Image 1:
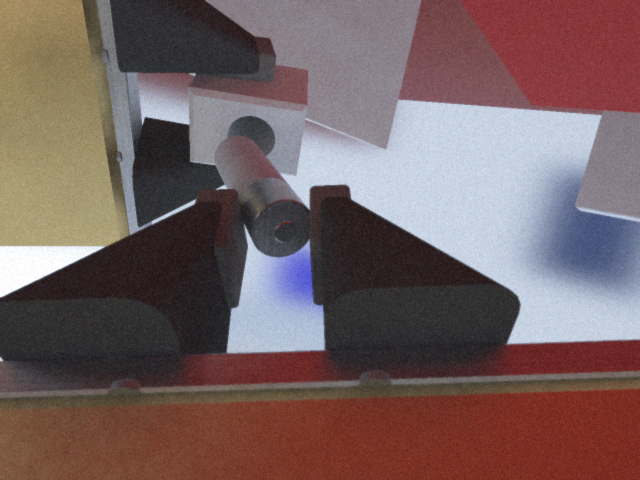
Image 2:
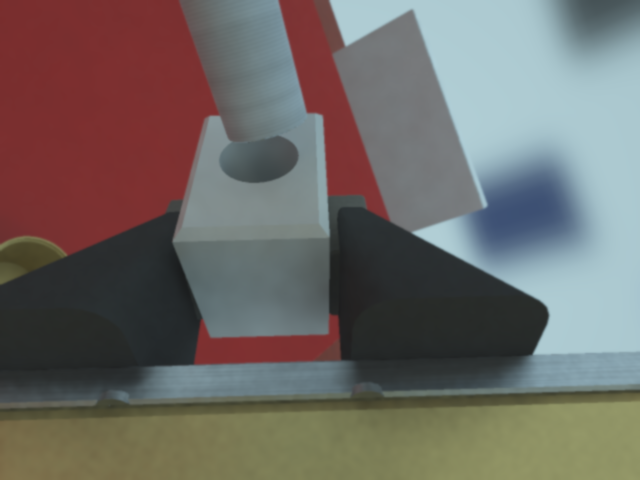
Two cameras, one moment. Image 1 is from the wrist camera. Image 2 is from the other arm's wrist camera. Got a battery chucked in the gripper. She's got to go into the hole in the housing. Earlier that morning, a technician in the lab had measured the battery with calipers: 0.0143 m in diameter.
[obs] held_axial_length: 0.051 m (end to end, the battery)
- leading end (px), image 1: [237, 157]
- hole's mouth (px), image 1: [251, 138]
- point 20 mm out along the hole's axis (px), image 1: [244, 170]
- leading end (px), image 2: [268, 128]
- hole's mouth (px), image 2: [259, 156]
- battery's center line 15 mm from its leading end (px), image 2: [240, 36]
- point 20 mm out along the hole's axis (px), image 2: [244, 55]
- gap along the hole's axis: 8.6 mm
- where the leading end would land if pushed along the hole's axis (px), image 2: [272, 167]
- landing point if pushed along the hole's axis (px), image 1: [240, 144]

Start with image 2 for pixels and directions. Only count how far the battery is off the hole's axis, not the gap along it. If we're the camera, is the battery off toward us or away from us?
toward us

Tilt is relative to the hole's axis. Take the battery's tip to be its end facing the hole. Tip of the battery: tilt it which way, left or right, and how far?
10.0° to the left

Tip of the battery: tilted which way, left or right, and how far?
10.0° to the right

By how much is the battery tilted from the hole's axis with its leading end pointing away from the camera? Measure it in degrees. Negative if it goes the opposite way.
-19.6

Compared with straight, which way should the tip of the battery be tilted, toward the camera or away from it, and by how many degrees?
Away from the camera, 19.6°

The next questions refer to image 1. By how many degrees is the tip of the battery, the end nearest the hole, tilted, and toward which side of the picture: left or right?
15.7° to the left

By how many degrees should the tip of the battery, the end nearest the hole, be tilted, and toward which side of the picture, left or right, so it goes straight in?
15.7° to the right
